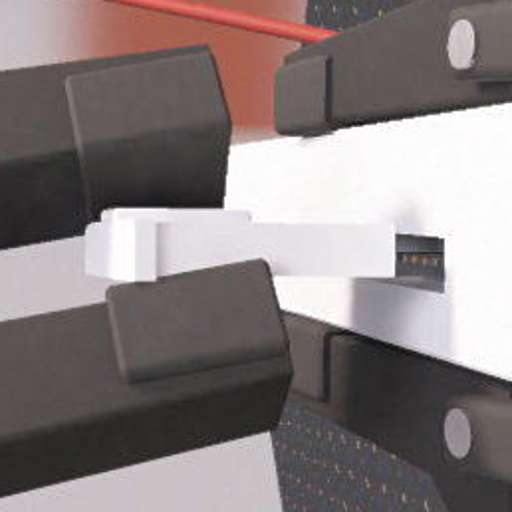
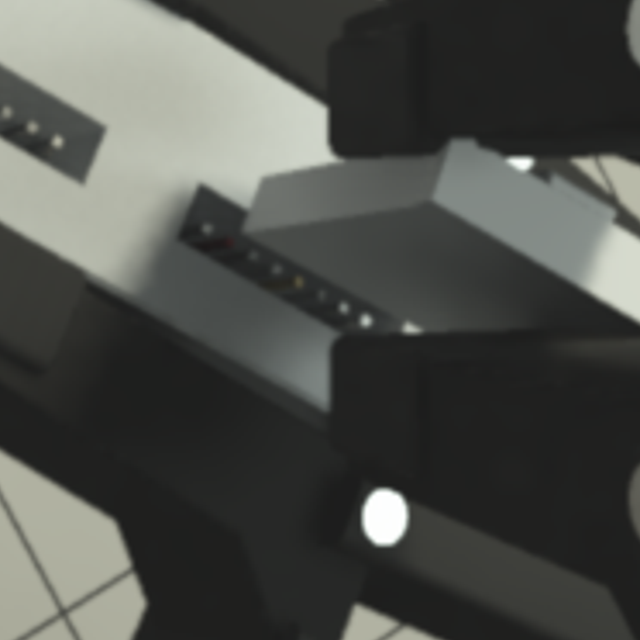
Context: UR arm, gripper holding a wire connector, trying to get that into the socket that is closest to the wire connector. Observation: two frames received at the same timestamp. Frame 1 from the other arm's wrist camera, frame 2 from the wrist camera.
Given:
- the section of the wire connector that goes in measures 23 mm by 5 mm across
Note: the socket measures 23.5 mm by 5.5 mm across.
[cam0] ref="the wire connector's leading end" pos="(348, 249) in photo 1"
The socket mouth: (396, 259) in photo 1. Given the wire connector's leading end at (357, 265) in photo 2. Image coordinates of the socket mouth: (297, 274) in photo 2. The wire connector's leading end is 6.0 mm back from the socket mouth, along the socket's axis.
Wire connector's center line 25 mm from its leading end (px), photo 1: (110, 249)
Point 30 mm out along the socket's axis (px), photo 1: (115, 260)
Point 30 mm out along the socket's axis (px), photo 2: (526, 239)
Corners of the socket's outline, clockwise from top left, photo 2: (199, 180), (412, 306), (392, 363), (175, 239)
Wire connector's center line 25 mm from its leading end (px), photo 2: (566, 239)
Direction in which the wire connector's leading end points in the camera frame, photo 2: [-0.47, 0.08, 0.88]
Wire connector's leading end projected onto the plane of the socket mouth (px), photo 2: (317, 271)
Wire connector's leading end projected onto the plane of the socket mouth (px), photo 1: (402, 249)
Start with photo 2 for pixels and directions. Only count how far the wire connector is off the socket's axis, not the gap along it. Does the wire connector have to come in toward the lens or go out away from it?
in
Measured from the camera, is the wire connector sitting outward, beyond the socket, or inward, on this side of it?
Outward
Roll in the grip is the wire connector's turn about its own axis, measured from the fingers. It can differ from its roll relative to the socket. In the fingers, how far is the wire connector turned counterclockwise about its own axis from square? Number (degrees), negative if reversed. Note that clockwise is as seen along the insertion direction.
-26
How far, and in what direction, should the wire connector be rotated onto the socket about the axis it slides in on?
2 degrees clockwise
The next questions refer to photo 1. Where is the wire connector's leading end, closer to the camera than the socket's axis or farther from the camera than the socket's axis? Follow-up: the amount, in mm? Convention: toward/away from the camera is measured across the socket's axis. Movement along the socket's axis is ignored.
Closer, 1.7 mm
